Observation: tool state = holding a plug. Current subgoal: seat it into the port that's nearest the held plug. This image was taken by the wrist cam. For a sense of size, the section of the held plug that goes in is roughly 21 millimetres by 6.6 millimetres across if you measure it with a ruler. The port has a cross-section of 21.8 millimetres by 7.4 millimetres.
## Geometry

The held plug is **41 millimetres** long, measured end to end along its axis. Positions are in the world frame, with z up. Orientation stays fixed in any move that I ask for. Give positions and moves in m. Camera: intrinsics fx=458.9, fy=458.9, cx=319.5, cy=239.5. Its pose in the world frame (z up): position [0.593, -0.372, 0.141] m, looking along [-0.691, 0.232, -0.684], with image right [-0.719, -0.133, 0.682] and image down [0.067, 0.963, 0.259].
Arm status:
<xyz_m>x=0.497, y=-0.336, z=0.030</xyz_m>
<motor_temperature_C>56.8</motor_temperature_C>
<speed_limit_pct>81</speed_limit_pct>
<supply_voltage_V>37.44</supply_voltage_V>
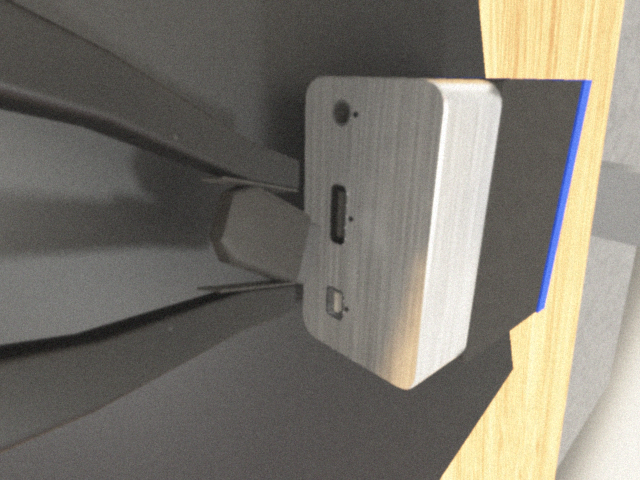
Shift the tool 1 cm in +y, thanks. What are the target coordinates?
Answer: x=0.497, y=-0.326, z=0.030
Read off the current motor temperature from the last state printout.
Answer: 56.8 C
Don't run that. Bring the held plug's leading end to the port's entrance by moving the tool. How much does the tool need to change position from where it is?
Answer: x=-0.013, y=-0.013, z=0.000
